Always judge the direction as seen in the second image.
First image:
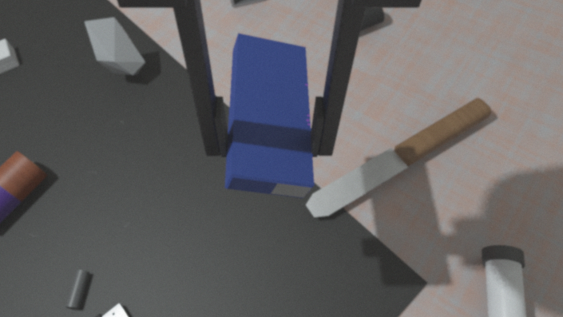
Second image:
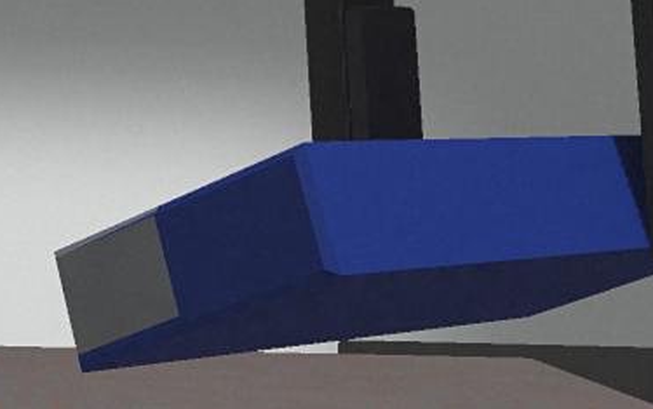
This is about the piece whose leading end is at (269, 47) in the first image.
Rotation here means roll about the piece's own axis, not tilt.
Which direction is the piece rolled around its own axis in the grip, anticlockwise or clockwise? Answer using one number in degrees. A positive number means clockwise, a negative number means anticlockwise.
-16.2

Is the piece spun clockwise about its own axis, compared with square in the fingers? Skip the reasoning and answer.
No
